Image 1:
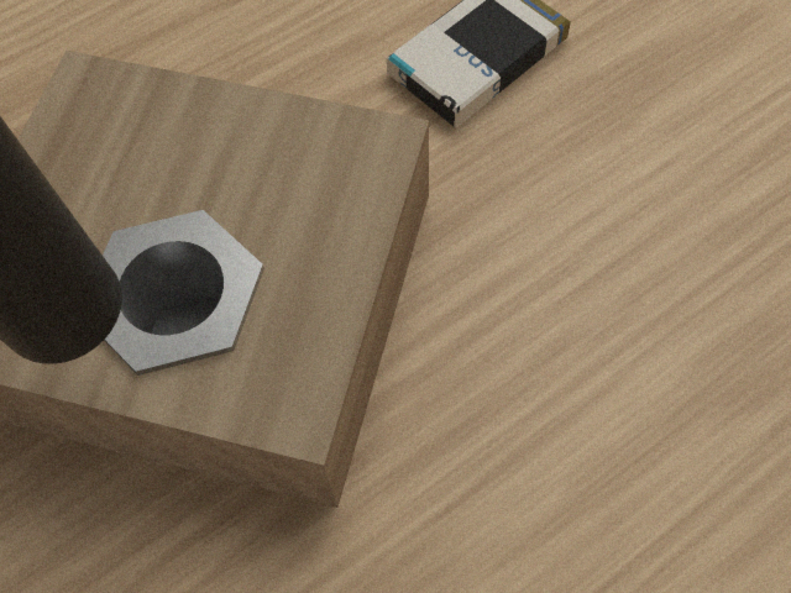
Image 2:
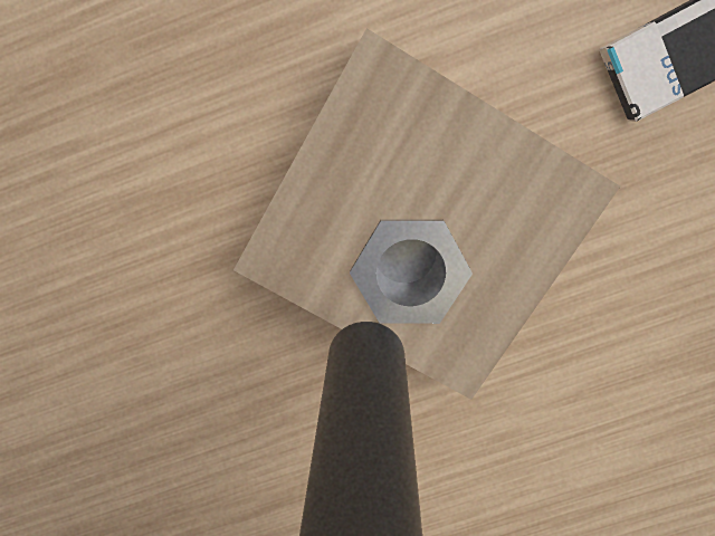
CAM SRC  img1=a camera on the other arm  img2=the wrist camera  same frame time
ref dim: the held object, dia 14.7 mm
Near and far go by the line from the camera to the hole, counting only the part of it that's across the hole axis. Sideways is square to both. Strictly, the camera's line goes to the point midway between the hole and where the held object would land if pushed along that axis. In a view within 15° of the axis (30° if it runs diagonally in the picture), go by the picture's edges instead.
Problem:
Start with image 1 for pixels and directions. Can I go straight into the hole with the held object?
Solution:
Not yet. Tilt the held object's back end 2° to the right and 2° further from the camera, pivoting on its leading end. Shift the held object 13.0 mm to the right and 6.9 mm further from the camera. Then push it straight in.

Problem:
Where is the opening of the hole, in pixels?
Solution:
(170, 287)

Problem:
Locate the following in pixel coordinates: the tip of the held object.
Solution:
(60, 305)

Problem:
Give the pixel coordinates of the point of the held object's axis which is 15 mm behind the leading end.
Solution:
(6, 247)

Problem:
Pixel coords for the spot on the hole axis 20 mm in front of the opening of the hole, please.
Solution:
(131, 212)

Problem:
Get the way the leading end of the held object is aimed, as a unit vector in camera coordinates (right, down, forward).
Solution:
[0.04, 0.41, 0.91]

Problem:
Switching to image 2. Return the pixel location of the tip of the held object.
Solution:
(366, 356)

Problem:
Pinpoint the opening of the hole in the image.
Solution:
(411, 273)

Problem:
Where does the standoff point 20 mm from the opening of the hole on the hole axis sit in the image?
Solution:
(419, 302)

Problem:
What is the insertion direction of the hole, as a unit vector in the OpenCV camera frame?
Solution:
[0.00, -0.27, 0.96]

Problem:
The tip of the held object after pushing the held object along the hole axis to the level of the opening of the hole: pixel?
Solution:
(365, 319)

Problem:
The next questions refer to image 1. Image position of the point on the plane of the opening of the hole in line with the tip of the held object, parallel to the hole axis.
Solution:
(111, 371)

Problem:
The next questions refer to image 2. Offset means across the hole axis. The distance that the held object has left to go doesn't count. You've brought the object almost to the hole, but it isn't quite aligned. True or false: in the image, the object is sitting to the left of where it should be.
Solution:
True

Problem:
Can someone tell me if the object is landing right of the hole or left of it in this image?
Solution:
It's landing left of it.
